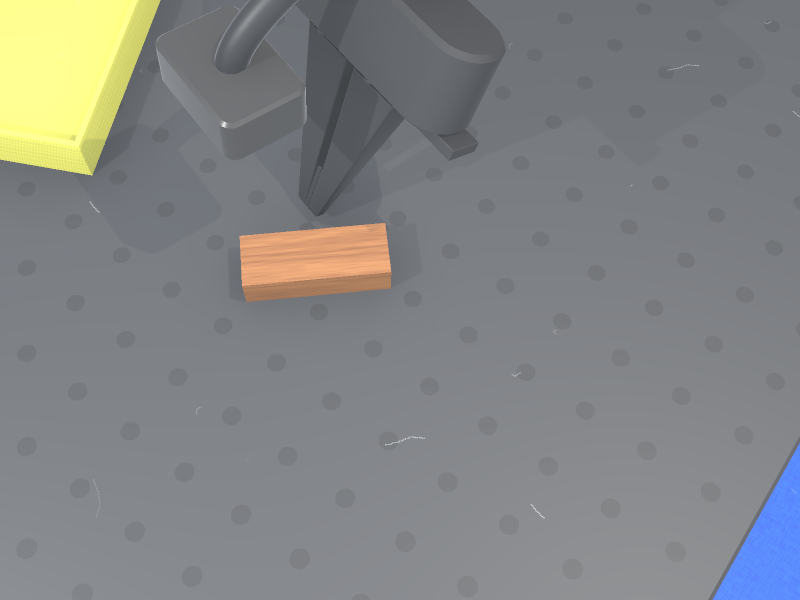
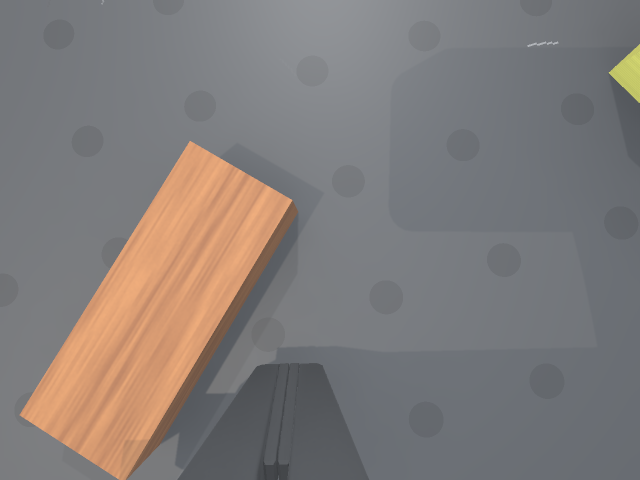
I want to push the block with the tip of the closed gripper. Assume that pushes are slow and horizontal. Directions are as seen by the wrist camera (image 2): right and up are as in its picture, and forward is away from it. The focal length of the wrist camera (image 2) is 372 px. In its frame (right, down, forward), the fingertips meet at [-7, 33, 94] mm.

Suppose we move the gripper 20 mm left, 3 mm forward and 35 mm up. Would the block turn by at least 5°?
Yes

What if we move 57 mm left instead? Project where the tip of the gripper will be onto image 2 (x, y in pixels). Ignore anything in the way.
[62, 370]
